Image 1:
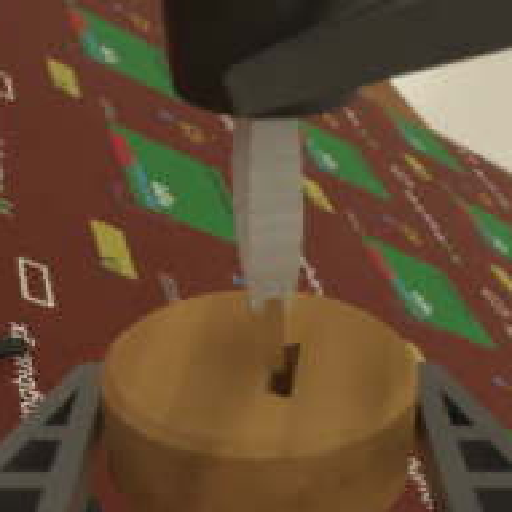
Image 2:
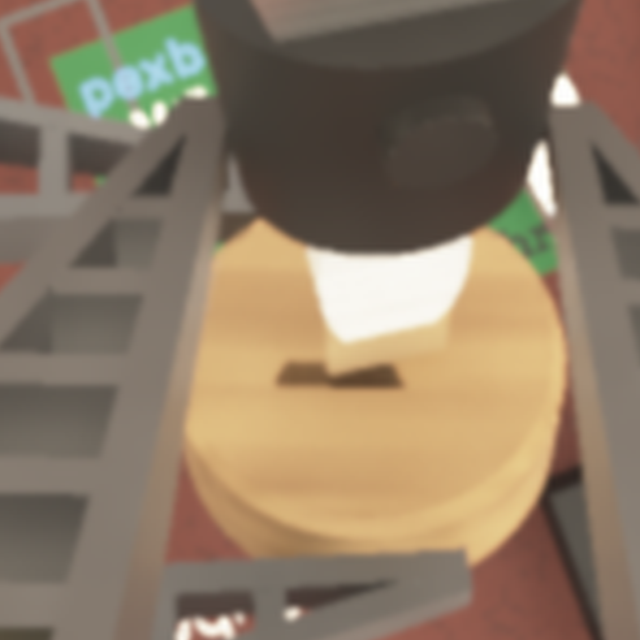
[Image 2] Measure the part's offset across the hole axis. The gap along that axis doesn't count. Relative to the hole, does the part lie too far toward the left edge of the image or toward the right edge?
It lies too far toward the right edge.

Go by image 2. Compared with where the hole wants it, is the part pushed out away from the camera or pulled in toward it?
Pushed out

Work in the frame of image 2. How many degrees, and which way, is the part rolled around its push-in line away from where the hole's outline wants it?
16° counterclockwise.
